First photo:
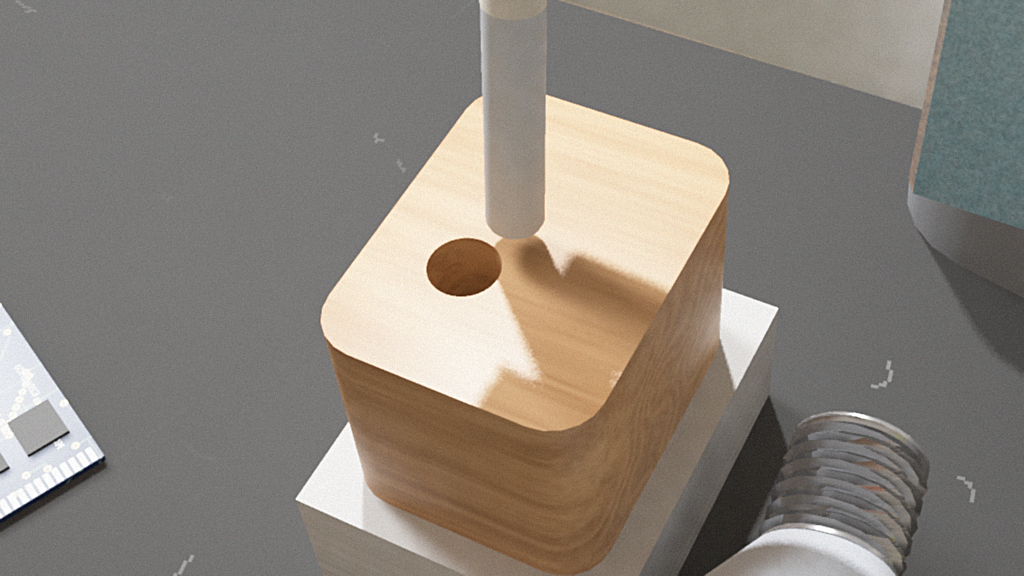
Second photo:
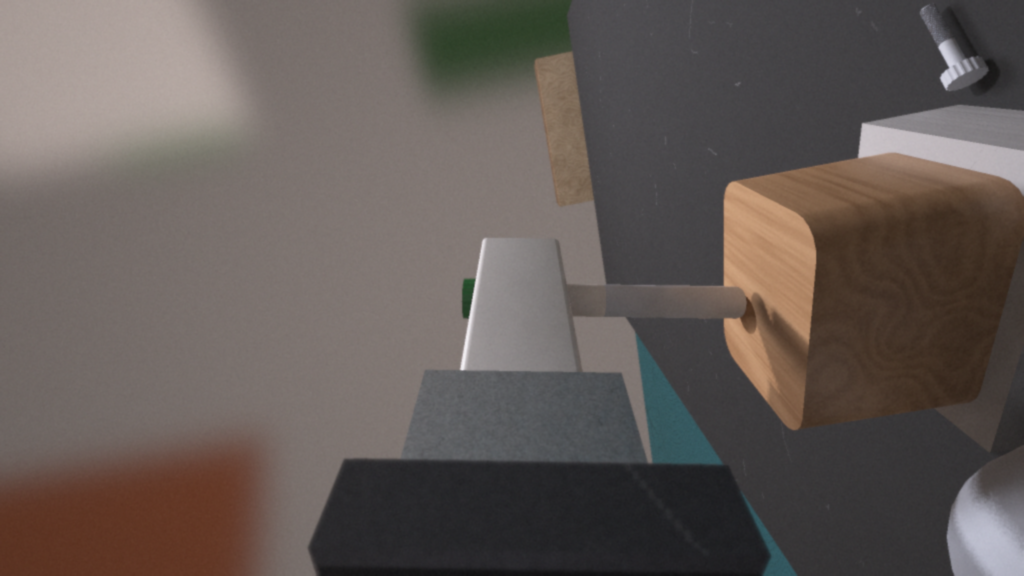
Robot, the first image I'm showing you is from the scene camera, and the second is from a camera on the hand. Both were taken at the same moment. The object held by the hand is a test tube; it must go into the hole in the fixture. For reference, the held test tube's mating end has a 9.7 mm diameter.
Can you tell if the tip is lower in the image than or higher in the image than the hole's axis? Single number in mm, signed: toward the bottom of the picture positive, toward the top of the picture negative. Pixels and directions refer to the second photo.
-4.0

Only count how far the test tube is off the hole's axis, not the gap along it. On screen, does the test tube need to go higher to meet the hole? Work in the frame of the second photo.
No

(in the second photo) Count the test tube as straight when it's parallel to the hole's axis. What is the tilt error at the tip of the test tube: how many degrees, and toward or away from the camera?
4° away from the camera

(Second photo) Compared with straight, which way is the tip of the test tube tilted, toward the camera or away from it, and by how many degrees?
Away from the camera, 4°

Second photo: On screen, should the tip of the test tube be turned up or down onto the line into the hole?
up

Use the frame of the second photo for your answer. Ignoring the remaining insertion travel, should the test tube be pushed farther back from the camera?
Yes.

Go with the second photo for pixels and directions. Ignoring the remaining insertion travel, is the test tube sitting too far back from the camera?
No.
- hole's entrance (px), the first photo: (464, 266)
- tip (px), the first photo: (515, 222)
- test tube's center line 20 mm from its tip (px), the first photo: (514, 121)
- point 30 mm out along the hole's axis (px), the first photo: (444, 139)
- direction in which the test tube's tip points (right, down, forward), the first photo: [0.01, 0.76, 0.65]
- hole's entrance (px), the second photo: (747, 314)
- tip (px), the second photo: (739, 302)
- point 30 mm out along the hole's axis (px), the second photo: (652, 330)
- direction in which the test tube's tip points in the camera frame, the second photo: [1.00, 0.01, -0.01]
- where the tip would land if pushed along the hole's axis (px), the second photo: (756, 299)
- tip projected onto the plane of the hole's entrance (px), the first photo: (517, 242)

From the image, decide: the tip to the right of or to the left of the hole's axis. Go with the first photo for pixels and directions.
right

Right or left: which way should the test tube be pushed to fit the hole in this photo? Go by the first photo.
It should be pushed to the left.

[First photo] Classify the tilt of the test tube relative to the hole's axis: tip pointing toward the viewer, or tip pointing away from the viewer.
toward

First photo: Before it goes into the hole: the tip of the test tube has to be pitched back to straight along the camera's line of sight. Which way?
Away from the lens
